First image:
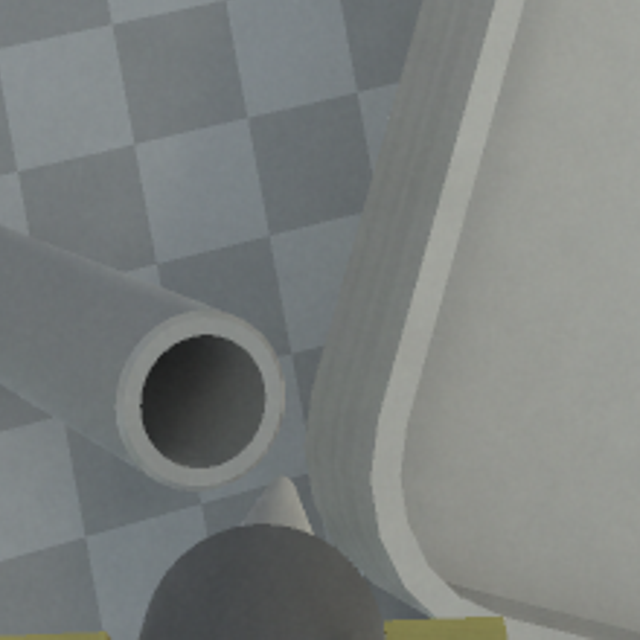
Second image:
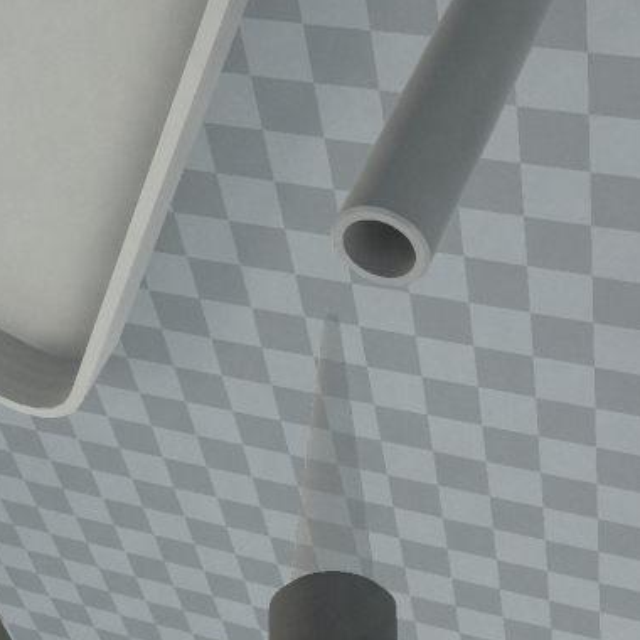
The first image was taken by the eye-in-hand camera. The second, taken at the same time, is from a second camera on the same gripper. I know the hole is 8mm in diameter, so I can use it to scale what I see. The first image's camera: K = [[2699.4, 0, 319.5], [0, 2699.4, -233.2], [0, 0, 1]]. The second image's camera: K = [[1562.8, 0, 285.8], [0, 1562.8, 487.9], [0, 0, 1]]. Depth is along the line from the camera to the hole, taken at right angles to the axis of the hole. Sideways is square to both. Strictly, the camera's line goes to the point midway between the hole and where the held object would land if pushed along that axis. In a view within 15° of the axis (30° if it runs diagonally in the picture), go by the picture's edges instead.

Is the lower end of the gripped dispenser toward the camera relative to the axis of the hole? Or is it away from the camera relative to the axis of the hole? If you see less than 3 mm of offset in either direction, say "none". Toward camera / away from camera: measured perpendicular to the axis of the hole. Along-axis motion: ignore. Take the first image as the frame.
none

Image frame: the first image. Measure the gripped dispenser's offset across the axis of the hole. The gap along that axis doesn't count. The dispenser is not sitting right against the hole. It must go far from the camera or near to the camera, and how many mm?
Near to the camera, by 2 mm.

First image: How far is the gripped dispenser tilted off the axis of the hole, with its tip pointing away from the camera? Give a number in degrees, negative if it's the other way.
18

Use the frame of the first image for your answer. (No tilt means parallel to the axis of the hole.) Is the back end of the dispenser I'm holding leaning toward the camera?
Yes.

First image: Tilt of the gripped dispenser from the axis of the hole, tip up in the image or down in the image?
up

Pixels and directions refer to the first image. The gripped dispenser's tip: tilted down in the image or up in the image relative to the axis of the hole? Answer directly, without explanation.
up

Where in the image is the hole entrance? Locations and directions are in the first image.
[203, 401]

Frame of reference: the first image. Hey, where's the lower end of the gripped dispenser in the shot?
[281, 489]

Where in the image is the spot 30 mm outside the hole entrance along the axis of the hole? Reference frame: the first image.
[387, 493]

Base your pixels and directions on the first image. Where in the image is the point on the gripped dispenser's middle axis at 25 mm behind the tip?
[268, 603]

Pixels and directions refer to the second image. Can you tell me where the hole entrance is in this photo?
[379, 249]

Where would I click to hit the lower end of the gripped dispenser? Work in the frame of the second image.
[331, 319]

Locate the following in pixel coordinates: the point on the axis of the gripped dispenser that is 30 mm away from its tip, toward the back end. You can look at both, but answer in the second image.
[332, 583]

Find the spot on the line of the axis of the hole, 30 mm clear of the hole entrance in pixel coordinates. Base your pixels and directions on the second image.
[268, 470]

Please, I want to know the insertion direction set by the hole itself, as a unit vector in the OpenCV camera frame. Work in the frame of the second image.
[0.37, -0.76, 0.53]

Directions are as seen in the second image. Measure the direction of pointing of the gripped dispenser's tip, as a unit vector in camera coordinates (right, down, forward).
[0.01, -0.82, 0.58]

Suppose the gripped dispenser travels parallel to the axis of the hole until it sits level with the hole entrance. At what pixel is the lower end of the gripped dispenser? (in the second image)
[377, 228]

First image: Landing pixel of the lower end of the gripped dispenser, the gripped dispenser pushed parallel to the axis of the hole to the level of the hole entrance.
[209, 450]

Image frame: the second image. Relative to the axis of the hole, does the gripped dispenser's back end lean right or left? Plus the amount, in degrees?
right, 20°

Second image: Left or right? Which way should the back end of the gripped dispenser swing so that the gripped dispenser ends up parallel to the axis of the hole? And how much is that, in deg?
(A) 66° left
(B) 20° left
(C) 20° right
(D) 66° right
B
